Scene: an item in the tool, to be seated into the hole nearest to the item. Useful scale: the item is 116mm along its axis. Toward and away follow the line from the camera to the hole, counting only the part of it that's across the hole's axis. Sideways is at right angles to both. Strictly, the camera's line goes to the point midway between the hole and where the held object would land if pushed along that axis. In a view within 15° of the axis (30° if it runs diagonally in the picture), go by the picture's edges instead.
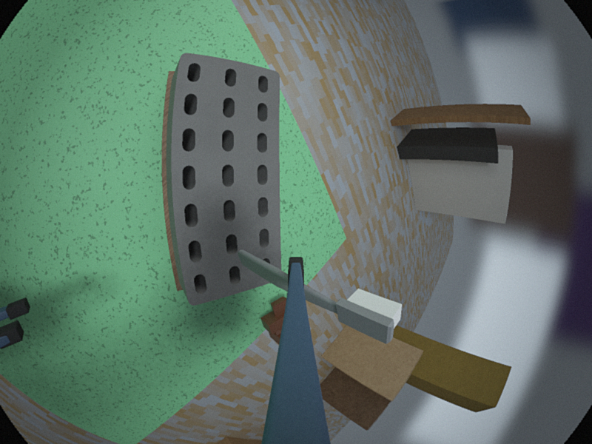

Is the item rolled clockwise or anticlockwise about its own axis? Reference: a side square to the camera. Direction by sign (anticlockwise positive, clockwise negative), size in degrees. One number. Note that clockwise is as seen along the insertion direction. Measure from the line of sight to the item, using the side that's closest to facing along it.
-34
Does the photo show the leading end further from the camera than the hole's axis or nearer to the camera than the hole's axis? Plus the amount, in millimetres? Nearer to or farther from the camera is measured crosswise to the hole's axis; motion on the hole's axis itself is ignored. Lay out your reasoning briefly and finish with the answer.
Leading end at [240, 256], hole at [231, 244]
Gap along the axis ≈ 28.8 mm
Pushed straight in, it lands at [226, 246]
Its miss has a component of 3.5 px nearer to the camera
Scale that way ≈ 1.05 px/mm
Offset = 3.5 / 1.05 = 3.3 mm
=> 3.3 mm nearer
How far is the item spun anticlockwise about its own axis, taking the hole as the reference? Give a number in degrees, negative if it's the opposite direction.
16
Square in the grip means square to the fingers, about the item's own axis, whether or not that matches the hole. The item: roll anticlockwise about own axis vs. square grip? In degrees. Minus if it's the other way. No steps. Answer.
16
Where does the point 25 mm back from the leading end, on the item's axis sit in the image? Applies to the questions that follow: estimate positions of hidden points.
[257, 266]
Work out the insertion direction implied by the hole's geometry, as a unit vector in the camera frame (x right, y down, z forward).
[-0.63, -0.15, 0.76]
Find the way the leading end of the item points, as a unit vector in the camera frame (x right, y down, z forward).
[-0.65, -0.13, 0.75]
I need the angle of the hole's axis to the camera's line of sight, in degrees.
27
